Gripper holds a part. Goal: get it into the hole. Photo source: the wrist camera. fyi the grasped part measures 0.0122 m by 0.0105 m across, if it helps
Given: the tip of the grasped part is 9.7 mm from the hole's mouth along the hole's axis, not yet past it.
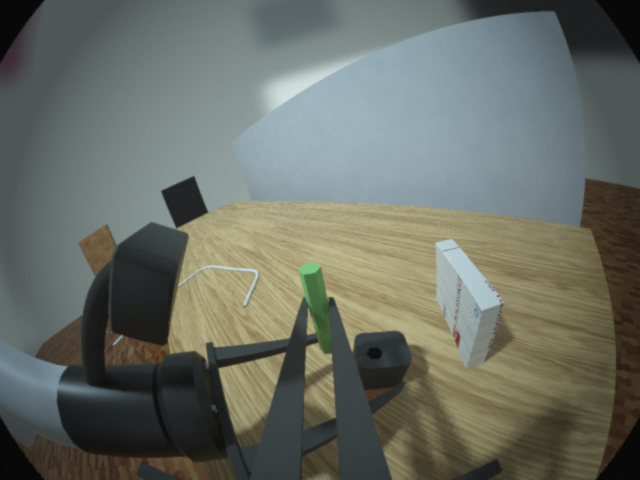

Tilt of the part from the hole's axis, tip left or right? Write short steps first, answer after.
Tip at [329, 348]
50 mm back along its center line: [315, 292]
If it were straight, that would be at [330, 291]
The difference has a component of 14.8 px left
At about 1.77 px/mm, that's 14.8 / 1.77 = 8.4 mm
Its back end leans asin(8.4 / 50) = 10° that way, so its tip points right
Answer: Right
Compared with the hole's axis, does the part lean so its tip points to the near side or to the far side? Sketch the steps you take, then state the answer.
Tip at [329, 348]
50 mm back along its center line: [315, 292]
If it were straight, that would be at [330, 291]
The difference has a component of 2.2 px to the near side
At about 1.11 px/mm, that's 2.2 / 1.11 = 2.0 mm
Its back end leans asin(2.0 / 50) = 2° that way, so its tip points to the far side
Answer: Far side
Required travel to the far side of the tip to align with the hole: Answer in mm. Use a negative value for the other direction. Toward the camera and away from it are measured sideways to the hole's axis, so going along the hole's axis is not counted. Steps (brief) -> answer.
Tip at [329, 348], hole at [374, 353]
Gap along the axis ≈ 9.7 mm
Pushed straight in, it lands at [328, 356]
Its miss has a component of 8.5 px to the near side
Scale that way ≈ 1.06 px/mm
Offset = 8.5 / 1.06 = 8.0 mm
Answer: 8.0
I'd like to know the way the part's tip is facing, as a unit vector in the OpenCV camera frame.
[0.18, 0.90, 0.40]
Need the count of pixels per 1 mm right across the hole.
1.3
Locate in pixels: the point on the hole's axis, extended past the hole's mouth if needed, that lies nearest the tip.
[376, 344]
